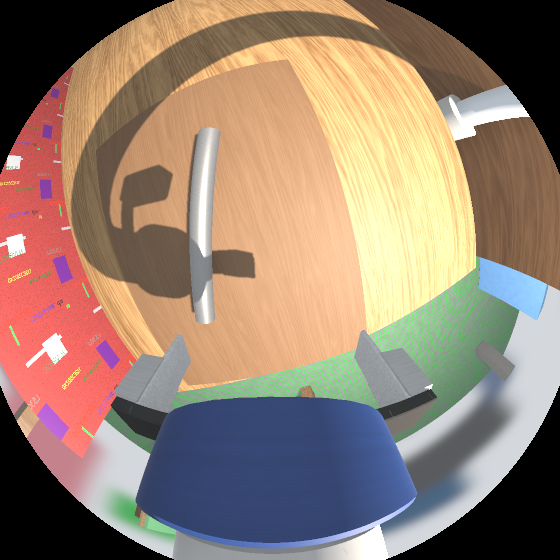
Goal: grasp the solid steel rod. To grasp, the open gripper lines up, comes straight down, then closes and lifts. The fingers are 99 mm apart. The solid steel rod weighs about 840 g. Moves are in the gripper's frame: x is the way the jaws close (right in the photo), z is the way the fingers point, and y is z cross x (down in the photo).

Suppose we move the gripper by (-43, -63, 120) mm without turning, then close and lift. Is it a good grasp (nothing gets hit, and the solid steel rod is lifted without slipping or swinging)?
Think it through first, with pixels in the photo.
Open fingertips: (188, 230) and (275, 224)
Their height above the table: 6 mm
Way in: clear.
The fingers overlap it by 19 mm from their tips.
Width at the pads: 25 mm
Once gripped, the pads press on it head-on.
Weight: about 840 g
Center of mass: (200, 227), 2 mm horizontally from the middle of where it's gripped
The pads can hold that.
Answer: Yes

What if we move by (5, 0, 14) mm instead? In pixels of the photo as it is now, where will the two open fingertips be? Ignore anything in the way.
(201, 336) and (355, 331)

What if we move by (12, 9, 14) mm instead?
(215, 347) and (362, 341)

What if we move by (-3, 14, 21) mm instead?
(198, 346) and (338, 343)

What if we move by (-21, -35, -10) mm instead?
(132, 300) and (337, 299)

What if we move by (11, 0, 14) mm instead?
(210, 336) and (363, 330)

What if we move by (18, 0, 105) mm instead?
(241, 286) and (333, 284)

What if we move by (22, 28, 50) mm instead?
(240, 339) and (352, 333)

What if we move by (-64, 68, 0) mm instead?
(148, 398) and (255, 414)
